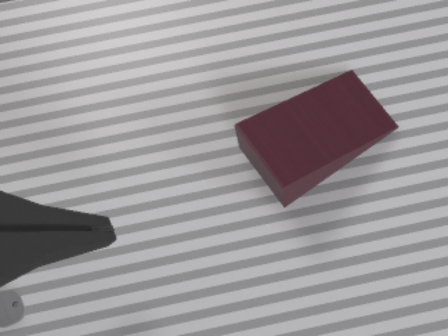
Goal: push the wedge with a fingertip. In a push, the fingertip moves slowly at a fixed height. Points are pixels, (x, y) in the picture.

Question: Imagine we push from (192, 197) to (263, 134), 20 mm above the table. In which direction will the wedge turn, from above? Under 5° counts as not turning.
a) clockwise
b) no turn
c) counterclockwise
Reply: a
